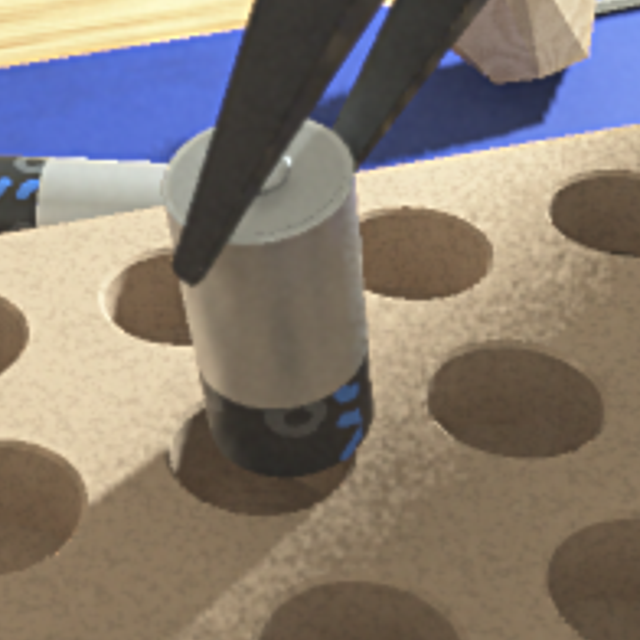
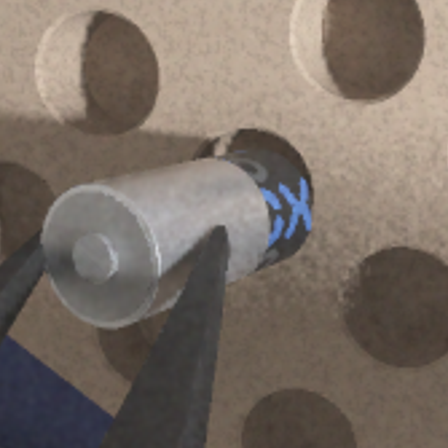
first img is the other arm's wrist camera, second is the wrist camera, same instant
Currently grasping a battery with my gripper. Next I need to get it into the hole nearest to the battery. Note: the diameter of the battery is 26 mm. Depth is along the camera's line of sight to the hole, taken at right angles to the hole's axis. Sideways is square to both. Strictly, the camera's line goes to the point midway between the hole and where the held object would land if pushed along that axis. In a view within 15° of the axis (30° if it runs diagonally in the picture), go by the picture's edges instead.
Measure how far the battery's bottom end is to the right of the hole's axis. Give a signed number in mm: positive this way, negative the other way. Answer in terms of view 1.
4.7

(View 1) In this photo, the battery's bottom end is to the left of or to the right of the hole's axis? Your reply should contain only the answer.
Right

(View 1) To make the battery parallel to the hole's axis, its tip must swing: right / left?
Left

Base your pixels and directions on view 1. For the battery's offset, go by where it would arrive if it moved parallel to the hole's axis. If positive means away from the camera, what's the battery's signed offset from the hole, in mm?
+3.0 mm

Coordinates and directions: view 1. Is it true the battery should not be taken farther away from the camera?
Yes

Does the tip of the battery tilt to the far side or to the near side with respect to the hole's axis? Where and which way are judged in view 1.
Far side
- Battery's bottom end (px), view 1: (291, 414)
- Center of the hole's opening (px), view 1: (260, 448)
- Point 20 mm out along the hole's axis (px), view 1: (262, 349)
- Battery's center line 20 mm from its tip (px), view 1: (278, 327)
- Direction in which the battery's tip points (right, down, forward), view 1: [0.16, 0.65, 0.74]
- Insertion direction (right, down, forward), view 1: [0.03, 0.76, 0.64]
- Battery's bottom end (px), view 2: (262, 206)
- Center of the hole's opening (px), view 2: (249, 191)
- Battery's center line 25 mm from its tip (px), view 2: (190, 228)
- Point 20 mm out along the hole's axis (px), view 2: (210, 209)
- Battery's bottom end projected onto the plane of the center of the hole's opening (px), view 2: (271, 201)
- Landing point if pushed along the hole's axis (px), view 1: (290, 437)

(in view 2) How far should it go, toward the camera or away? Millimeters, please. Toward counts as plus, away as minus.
-3.6 mm
